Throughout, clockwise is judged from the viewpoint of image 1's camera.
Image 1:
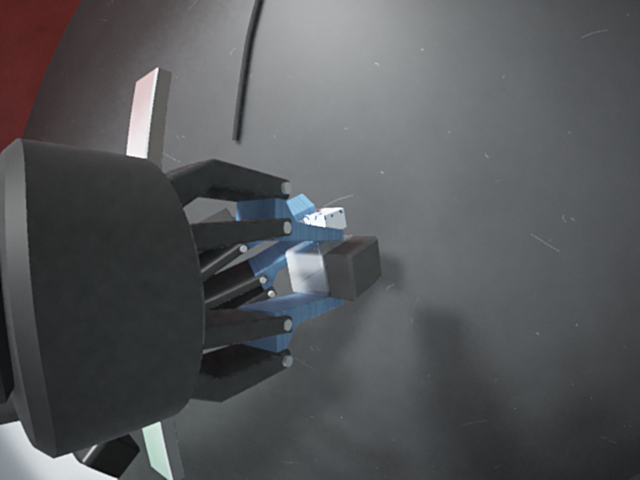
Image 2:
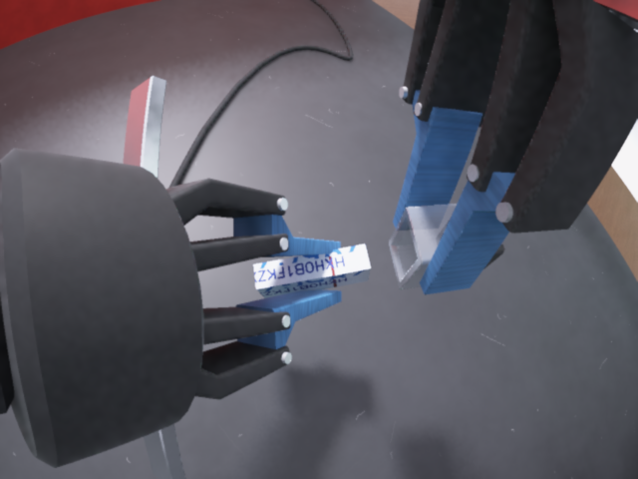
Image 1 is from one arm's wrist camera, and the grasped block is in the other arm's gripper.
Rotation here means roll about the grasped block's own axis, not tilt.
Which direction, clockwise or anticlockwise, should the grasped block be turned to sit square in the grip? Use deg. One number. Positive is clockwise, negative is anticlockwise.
-24
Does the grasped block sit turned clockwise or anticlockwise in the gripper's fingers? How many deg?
24 degrees clockwise
